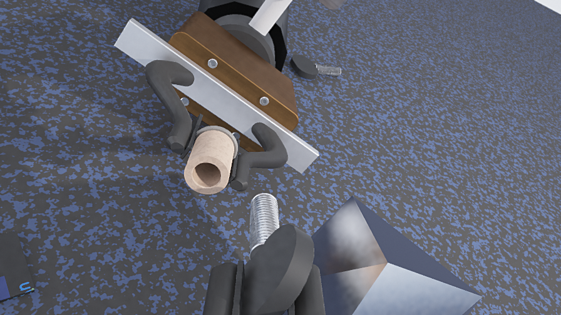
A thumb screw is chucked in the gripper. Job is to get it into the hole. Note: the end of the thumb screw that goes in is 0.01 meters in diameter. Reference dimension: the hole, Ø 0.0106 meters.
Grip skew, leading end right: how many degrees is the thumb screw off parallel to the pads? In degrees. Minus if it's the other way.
-2

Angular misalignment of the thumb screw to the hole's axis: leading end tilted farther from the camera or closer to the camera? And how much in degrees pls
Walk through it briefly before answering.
If it were straight, the thumb screw would be seen about 34° from end-on
It's seen about 30° from end-on
Its back end leans 34 - 30 = 4° closer to the camera, so its leading end points farther from the camera
=> farther, 4 deg

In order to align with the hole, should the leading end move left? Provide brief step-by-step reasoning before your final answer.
Leading end at (264, 204), hole at (206, 175)
Gap along the axis ≈ 9.2 mm
Pushed straight in, it lands at (264, 190)
Its miss has a component of 59.6 px right
Scale that way ≈ 2.66 px/mm
Offset = 59.6 / 2.66 = 22.4 mm
=> yes

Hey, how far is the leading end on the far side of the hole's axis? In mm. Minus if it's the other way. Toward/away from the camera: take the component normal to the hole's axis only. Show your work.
Leading end at (264, 204), hole at (206, 175)
Gap along the axis ≈ 9.2 mm
Pushed straight in, it lands at (264, 190)
Its miss has a component of 6.4 px farther from the camera
Scale that way ≈ 2.25 px/mm
Offset = 6.4 / 2.25 = 2.8 mm
=> 2.8

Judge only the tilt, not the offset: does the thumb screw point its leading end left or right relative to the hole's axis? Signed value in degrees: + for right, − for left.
-1

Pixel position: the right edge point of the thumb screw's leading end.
(277, 206)

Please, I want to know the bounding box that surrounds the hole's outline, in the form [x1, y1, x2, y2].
[192, 163, 220, 187]

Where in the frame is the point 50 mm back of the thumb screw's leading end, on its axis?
(266, 302)

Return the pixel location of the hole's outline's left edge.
(192, 173)

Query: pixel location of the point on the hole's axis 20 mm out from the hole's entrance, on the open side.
(198, 206)

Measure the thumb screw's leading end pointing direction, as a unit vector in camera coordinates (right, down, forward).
[-0.05, -0.40, 0.92]
